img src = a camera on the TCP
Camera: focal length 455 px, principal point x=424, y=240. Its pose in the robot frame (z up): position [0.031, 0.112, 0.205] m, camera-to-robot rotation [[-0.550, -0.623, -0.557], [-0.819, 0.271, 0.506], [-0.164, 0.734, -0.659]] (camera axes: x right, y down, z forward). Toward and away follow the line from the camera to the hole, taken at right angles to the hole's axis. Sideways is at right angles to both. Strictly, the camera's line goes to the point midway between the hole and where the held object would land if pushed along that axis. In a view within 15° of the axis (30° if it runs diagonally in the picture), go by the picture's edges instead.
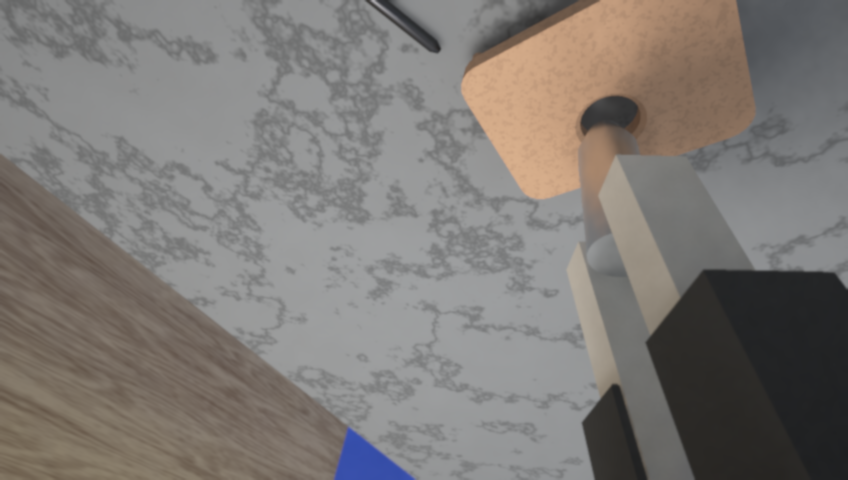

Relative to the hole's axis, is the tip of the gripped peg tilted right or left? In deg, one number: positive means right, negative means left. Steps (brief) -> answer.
Tip at x=603, y=132
10 mm back along its center line: x=606, y=150
If it were straight, that would be at x=606, y=150
The difference has a component of 0.0 px left
At about 3.32 px/mm, that's 0.0 / 3.32 = 0.0 mm
Its tail end leans asin(0.0 / 10) = 0° that way
=> 0
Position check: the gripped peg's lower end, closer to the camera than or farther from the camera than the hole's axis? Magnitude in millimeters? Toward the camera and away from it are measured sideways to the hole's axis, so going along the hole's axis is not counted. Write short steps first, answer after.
Tip at x=603, y=132, hole at x=610, y=123
Gap along the axis ≈ 1.6 mm
Pushed straight in, it lands at x=603, y=129
Its miss has a component of 4.1 px farther from the camera
Scale that way ≈ 2.42 px/mm
Offset = 4.1 / 2.42 = 1.7 mm
=> Farther, 1.7 mm
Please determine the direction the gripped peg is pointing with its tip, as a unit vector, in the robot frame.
[0.00, 0.00, -1.00]
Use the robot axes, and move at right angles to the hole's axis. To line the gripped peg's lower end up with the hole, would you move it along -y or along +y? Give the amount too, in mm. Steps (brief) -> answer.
Move right ≈ 2.5 mm, along [-0.17, -0.98, 0.00]
Move farther from the camera ≈ -1.7 mm, along [-0.98, 0.17, 0.00]
y: 2.5 × -0.98 + -1.7 × 0.17 = -2.7 mm
=> -y, 2.7 mm
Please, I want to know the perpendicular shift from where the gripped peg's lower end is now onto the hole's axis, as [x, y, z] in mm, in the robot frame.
[1.2, -2.8, 0.0]
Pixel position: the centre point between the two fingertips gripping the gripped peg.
x=617, y=218
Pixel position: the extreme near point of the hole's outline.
x=606, y=99
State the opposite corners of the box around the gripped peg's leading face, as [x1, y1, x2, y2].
[588, 120, 619, 144]
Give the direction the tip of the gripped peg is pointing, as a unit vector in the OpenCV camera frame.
[0.16, -0.73, 0.66]
